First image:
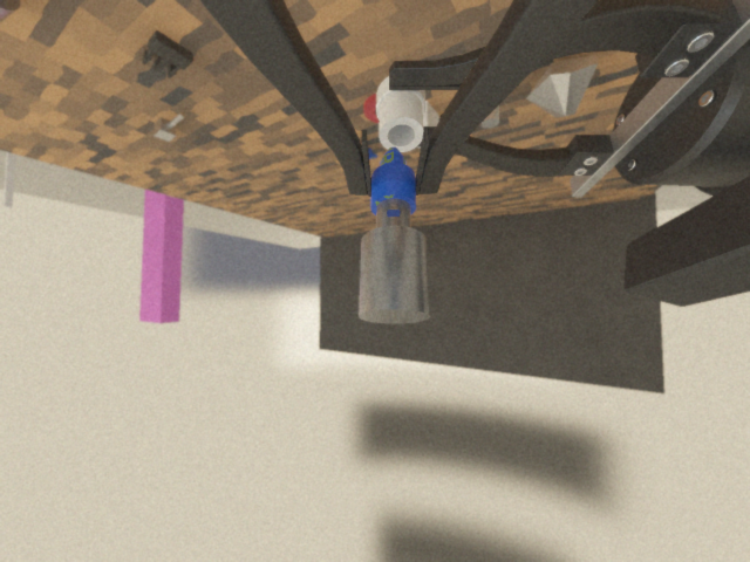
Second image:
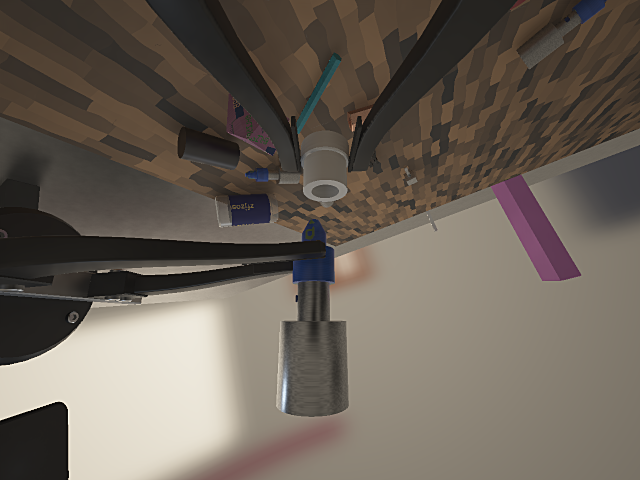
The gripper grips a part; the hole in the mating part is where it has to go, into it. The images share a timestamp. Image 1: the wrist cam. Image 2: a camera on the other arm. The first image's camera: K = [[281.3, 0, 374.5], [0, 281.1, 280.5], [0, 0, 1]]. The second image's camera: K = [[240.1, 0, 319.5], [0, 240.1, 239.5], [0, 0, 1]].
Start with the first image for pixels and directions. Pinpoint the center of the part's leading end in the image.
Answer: (393, 150)

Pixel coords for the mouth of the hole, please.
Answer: (401, 136)

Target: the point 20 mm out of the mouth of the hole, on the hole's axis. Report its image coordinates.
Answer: (401, 172)

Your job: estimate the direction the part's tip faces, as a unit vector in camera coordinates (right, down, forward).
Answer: [0.02, -0.95, 0.31]

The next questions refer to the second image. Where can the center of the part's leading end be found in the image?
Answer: (314, 221)

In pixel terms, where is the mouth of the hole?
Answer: (325, 191)

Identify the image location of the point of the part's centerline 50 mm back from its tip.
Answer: (313, 341)

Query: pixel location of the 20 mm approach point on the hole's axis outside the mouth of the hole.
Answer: (325, 233)

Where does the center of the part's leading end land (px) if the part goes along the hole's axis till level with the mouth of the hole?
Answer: (314, 195)

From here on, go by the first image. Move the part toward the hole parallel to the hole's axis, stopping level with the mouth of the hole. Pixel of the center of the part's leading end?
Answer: (393, 127)

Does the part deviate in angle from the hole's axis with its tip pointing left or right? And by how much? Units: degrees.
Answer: 0°

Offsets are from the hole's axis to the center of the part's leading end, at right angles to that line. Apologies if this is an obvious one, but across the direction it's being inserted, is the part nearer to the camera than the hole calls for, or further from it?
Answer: nearer

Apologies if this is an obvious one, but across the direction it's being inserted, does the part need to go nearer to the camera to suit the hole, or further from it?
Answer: further

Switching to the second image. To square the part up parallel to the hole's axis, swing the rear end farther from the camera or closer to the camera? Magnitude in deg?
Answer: 0°

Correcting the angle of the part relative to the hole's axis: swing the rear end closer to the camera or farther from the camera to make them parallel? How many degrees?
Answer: 0°
